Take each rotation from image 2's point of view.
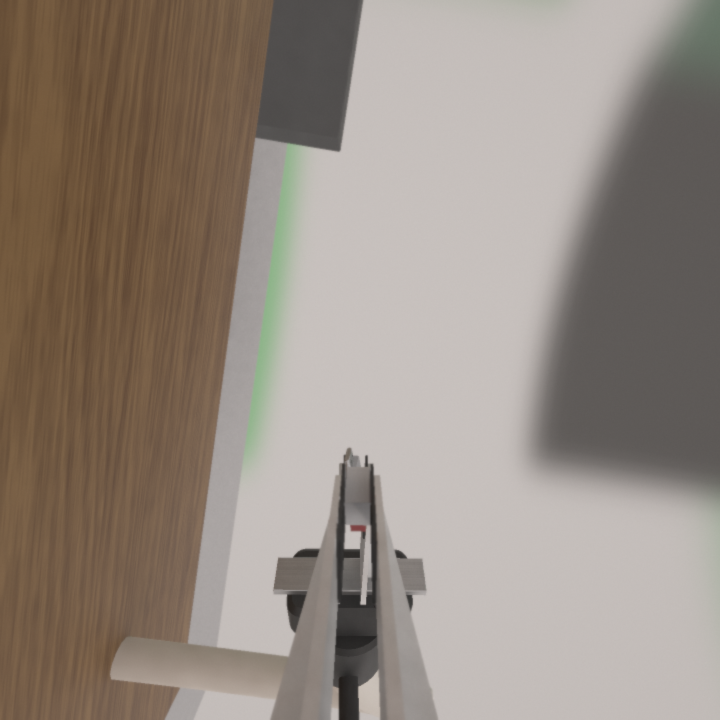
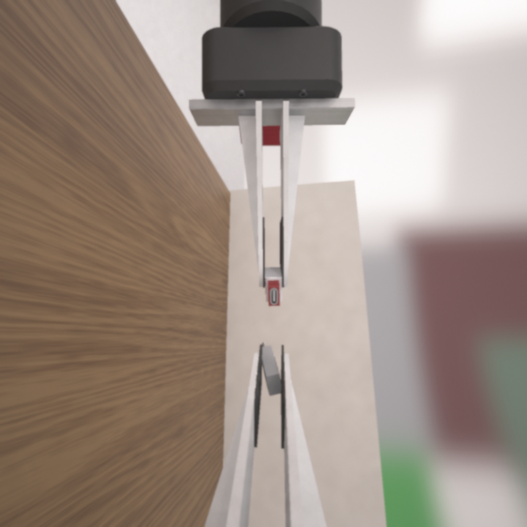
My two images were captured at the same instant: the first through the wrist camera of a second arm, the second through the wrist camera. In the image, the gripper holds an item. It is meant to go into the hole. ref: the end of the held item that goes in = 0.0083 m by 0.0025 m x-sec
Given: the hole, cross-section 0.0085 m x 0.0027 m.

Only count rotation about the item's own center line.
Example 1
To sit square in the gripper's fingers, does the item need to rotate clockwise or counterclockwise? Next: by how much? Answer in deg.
Clockwise, 9°

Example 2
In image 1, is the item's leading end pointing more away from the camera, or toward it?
Toward

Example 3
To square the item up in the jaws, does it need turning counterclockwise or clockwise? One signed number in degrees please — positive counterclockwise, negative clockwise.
-9

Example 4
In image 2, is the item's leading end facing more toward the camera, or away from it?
Away
